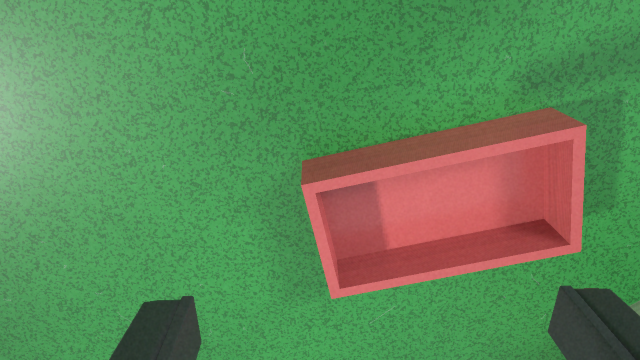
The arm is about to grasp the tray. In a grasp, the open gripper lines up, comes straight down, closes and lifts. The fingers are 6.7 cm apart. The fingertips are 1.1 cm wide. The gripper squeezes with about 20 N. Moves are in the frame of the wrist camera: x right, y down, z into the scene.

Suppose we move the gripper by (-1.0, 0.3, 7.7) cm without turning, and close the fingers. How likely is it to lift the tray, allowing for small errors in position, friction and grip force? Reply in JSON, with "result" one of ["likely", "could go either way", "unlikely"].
{"result": "could go either way"}

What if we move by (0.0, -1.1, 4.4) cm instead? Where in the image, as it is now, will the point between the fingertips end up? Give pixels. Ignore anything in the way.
(356, 229)

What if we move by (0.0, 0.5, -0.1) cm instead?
(376, 340)
